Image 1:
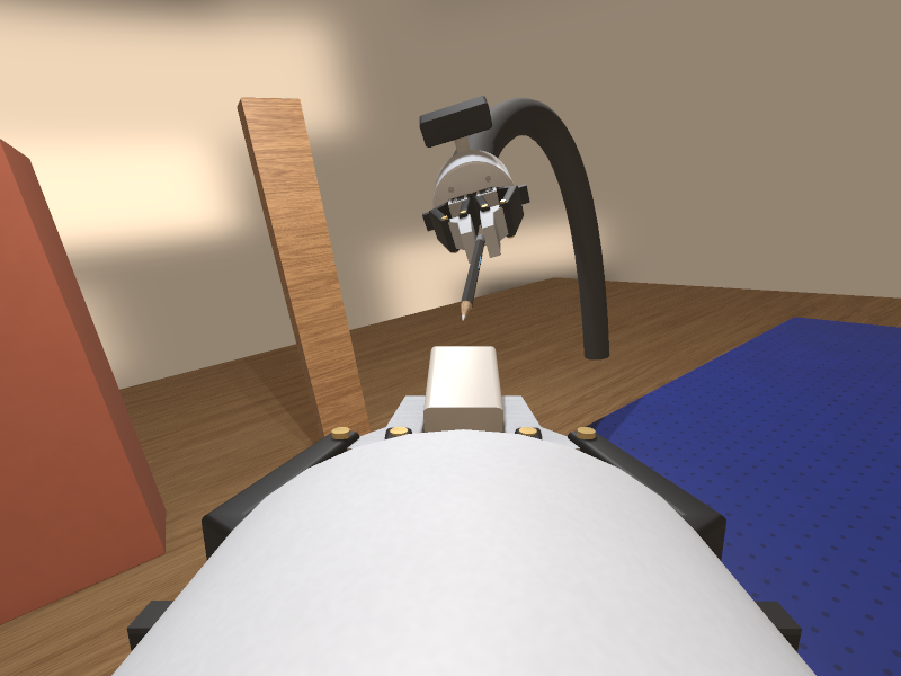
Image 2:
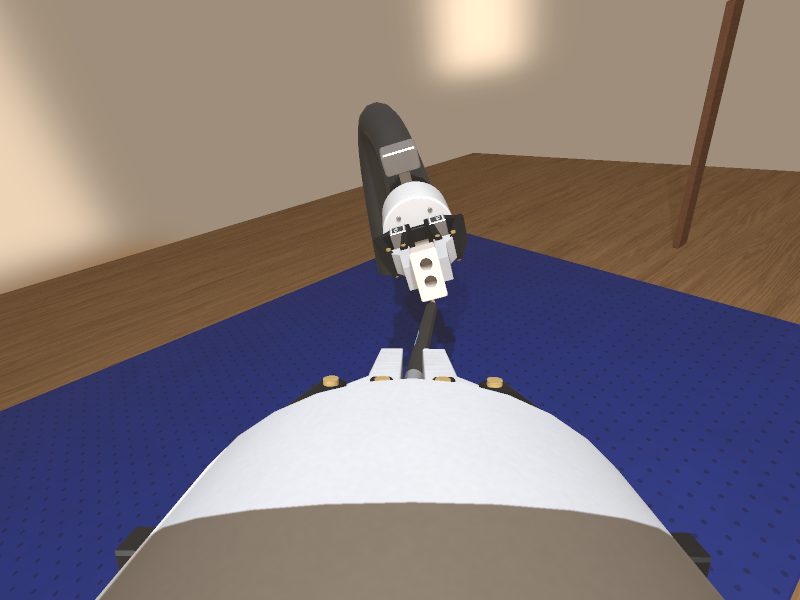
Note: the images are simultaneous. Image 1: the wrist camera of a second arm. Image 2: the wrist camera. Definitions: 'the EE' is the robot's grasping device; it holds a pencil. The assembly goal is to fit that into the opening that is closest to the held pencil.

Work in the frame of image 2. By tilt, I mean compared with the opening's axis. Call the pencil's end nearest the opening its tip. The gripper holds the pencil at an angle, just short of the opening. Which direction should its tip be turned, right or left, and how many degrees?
Left, 7 degrees

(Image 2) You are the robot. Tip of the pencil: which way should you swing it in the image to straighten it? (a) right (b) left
b

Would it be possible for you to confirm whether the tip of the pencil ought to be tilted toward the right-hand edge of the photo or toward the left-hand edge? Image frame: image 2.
It ought to be tilted toward the left-hand edge.

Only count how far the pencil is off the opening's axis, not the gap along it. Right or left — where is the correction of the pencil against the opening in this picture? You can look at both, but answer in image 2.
Right

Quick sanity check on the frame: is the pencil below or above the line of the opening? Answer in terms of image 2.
Above

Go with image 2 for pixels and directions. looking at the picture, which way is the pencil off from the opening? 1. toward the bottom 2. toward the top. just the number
2

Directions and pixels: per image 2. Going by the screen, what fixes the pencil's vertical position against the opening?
Bring it lower
